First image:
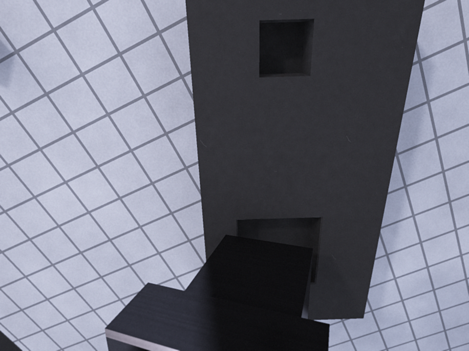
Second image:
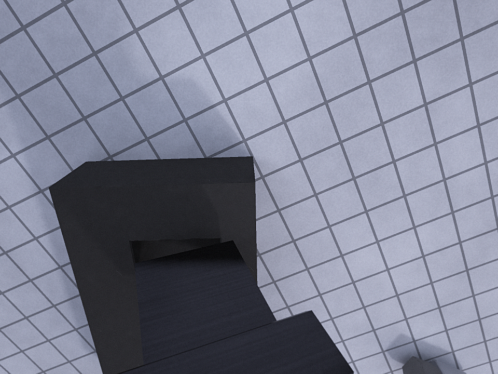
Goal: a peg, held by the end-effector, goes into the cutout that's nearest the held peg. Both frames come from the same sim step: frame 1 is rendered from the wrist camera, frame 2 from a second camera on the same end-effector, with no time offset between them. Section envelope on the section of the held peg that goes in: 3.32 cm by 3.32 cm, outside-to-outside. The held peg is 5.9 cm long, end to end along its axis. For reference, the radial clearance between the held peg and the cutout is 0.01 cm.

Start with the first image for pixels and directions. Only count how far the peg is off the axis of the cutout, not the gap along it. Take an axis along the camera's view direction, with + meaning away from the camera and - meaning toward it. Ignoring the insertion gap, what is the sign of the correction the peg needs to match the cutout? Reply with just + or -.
-

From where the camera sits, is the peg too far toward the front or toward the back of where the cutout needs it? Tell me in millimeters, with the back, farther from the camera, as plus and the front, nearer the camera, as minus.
+2.3 mm

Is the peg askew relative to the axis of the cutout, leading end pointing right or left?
Right

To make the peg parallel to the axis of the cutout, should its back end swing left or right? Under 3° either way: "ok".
Right

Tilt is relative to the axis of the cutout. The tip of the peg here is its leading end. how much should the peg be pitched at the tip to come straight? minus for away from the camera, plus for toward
+9°
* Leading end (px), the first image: (266, 278)
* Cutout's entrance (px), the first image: (278, 253)
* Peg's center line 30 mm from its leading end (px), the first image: (244, 338)
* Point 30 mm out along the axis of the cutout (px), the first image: (292, 311)
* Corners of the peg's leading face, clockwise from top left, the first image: (225, 234), (313, 248), (307, 322), (227, 304)
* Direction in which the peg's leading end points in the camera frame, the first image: [0.32, -0.30, 0.90]
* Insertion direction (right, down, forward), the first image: [-0.02, -0.39, 0.92]
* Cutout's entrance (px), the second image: (180, 276)
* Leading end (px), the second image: (190, 287)
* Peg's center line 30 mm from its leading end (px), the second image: (212, 361)
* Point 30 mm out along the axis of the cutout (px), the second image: (162, 339)
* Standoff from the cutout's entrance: 10.7 mm
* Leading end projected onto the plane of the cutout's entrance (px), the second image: (194, 269)
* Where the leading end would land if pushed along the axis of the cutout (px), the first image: (263, 260)

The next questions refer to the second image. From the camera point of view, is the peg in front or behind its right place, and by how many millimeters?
In front, 5.1 mm

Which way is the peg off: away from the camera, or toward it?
toward
